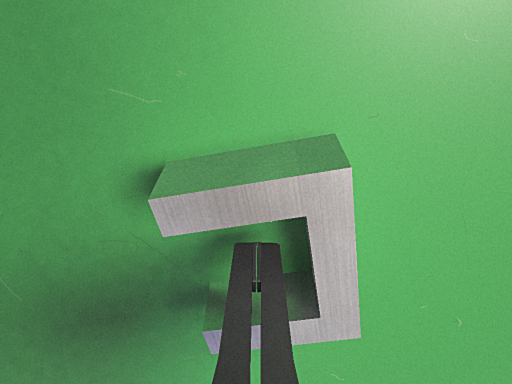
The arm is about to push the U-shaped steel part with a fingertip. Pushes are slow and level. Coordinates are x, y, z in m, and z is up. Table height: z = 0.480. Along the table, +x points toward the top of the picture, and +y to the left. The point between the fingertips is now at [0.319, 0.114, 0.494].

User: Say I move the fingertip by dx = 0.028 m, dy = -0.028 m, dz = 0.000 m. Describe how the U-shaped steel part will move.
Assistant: It slides, and turns clockwise by about 15° (seen from above).

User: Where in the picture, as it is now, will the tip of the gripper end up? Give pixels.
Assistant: [338, 184]
